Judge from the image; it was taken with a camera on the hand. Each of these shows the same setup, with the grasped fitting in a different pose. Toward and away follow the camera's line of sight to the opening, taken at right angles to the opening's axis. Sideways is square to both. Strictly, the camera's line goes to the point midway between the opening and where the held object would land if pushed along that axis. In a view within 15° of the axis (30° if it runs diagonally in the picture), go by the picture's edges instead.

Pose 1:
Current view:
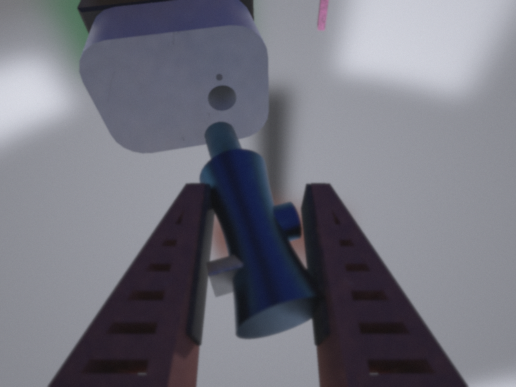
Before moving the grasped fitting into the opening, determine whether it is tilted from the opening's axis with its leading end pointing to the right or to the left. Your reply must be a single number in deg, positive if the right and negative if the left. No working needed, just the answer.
-5
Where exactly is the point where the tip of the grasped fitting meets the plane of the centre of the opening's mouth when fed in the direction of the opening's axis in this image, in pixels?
(213, 100)
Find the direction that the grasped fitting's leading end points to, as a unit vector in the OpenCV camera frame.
[-0.29, -0.74, 0.61]

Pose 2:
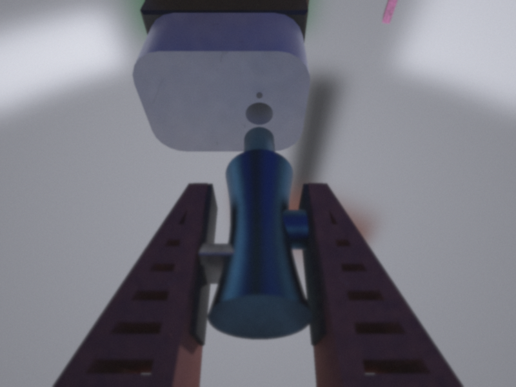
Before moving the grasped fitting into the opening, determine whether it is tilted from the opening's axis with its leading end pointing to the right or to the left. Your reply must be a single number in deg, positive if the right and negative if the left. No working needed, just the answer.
0
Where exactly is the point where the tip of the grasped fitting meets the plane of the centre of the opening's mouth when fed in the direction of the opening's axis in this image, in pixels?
(259, 106)
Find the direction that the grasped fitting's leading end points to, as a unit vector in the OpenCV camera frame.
[0.00, -0.69, 0.72]

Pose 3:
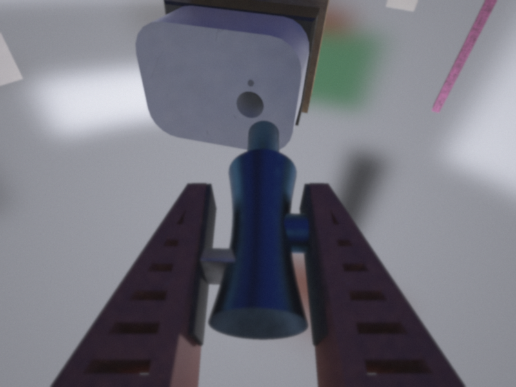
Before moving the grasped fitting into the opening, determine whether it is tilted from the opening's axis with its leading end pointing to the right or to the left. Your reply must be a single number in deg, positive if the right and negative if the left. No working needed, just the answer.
-13
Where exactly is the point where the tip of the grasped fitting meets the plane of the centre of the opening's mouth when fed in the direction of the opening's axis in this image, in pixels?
(273, 108)
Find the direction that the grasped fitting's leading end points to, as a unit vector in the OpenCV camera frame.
[0.03, -0.76, 0.65]

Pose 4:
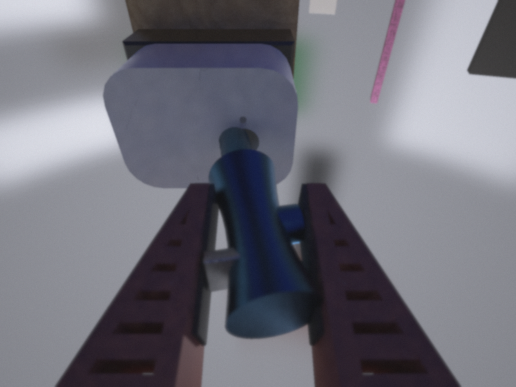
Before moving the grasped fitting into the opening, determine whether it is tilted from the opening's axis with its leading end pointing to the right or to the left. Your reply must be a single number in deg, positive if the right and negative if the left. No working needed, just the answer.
-11
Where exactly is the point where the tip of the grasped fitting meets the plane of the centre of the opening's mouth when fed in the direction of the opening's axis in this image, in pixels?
(233, 137)
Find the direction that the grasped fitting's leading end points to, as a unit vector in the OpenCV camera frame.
[-0.19, -0.69, 0.70]

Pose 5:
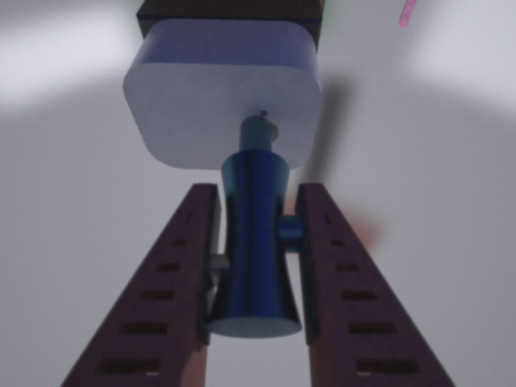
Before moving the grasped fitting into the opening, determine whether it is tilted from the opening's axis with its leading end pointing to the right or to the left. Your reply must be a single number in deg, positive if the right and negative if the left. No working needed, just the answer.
-3
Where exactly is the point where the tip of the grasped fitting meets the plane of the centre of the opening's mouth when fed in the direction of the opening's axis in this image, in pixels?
(255, 122)
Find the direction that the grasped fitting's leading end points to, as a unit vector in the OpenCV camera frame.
[0.00, -0.81, 0.59]

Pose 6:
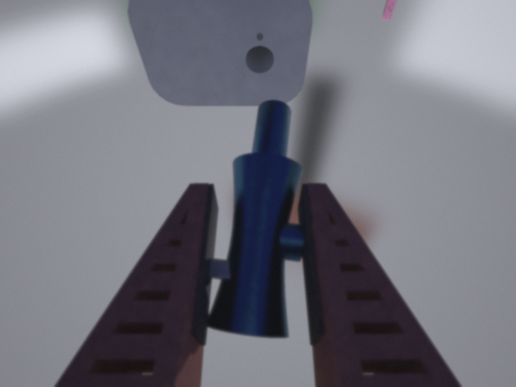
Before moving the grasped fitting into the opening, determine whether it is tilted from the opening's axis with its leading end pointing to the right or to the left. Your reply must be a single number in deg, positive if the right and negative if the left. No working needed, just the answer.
8
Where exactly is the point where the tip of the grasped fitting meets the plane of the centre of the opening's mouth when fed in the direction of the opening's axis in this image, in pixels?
(271, 54)
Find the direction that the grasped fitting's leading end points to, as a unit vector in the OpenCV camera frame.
[0.12, -0.94, 0.32]

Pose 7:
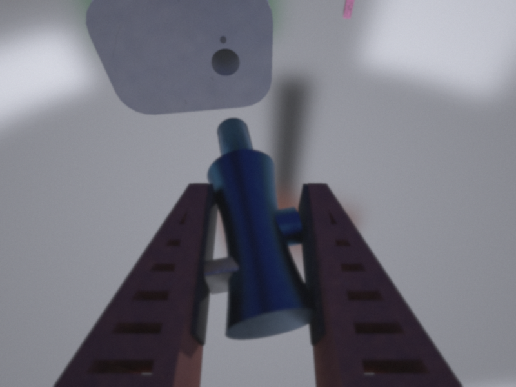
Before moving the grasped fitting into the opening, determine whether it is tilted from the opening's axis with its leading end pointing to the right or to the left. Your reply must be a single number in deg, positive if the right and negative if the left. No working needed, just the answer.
-4
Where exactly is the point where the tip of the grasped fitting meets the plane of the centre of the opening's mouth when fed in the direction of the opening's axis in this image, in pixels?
(227, 77)
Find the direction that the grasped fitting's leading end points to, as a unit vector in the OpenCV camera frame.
[-0.19, -0.78, 0.59]

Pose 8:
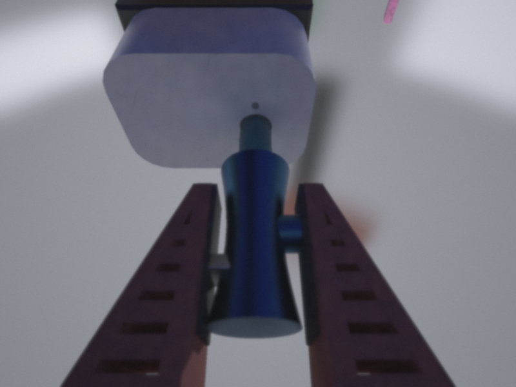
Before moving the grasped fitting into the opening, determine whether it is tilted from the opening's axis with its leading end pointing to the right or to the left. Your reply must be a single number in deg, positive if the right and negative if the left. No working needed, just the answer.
0
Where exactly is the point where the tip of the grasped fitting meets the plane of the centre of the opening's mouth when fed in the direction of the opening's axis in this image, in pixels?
(255, 127)
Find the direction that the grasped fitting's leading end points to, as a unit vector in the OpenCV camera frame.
[0.00, -0.81, 0.59]
